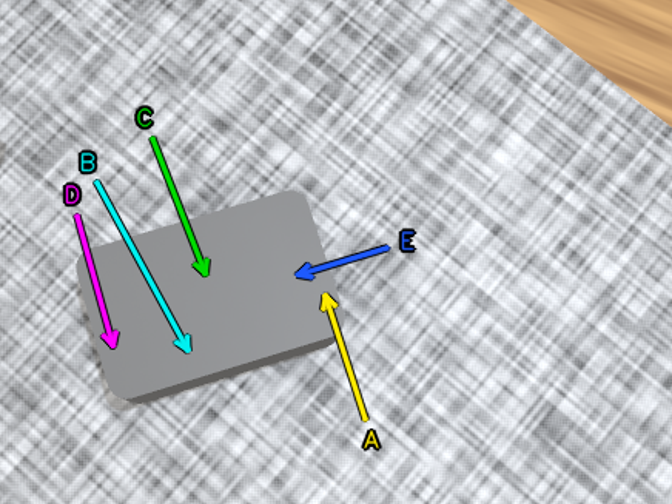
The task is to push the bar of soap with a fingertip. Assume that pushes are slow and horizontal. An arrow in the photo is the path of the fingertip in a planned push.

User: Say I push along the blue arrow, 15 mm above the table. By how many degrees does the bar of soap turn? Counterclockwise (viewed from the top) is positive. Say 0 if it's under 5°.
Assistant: 0
